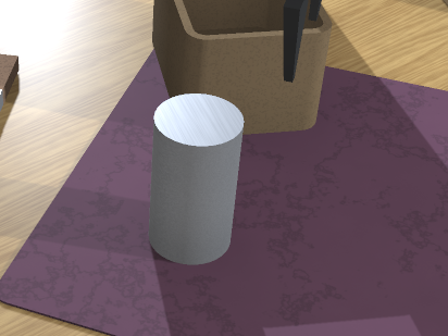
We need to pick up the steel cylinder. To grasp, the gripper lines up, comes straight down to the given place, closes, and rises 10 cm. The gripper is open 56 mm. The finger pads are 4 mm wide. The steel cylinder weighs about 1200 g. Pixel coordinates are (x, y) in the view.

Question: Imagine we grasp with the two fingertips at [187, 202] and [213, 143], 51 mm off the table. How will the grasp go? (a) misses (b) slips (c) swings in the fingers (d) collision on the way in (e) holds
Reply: e
